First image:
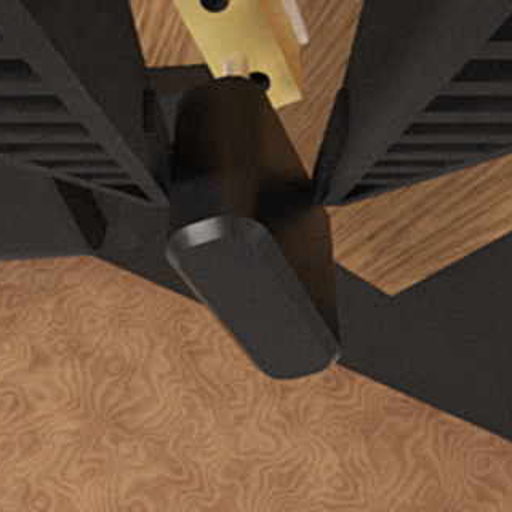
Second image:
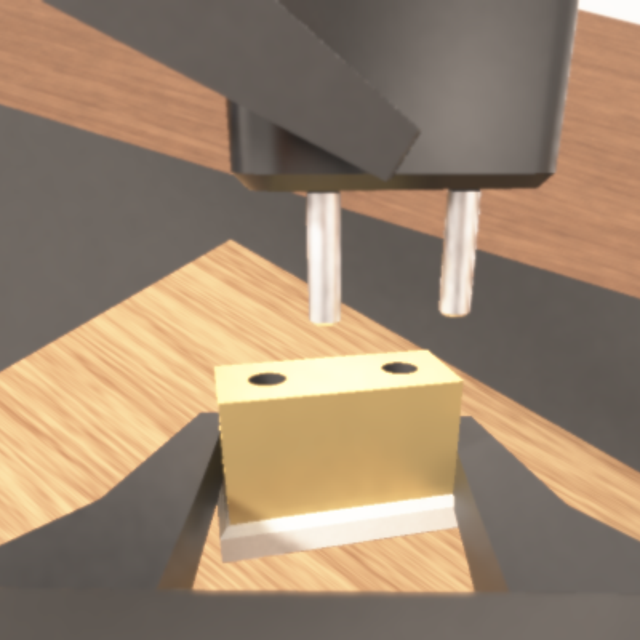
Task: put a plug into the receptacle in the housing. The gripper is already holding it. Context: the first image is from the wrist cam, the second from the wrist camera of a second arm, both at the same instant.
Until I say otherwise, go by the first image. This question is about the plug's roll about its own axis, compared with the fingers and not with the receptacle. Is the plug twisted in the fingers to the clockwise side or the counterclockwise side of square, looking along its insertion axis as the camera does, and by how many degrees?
the counterclockwise side, 24 degrees
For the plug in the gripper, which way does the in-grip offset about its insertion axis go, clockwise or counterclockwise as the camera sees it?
counterclockwise
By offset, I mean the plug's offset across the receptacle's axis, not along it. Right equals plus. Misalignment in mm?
4.0 mm
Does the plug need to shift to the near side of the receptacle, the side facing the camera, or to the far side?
near
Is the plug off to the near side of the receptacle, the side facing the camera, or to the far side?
far
